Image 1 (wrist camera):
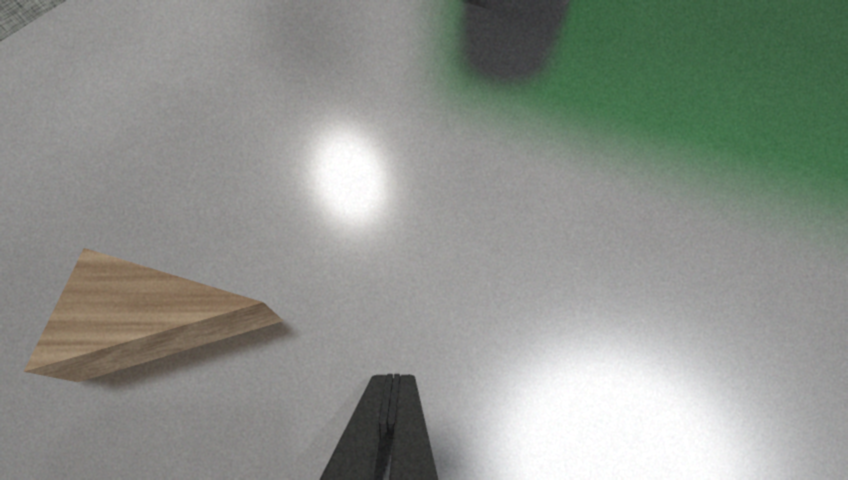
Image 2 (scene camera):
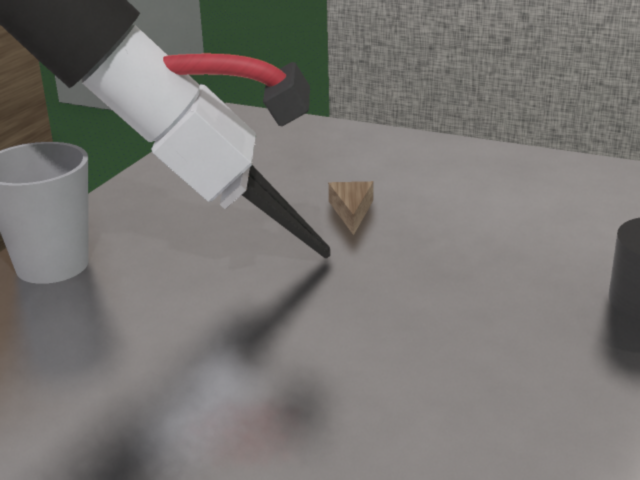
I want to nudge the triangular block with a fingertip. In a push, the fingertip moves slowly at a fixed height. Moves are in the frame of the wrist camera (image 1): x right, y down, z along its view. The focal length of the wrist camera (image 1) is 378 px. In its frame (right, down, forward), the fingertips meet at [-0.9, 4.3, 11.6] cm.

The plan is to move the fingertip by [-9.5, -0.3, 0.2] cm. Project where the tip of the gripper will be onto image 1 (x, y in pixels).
[89, 369]

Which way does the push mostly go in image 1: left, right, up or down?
left

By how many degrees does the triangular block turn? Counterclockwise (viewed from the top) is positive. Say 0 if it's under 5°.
-7
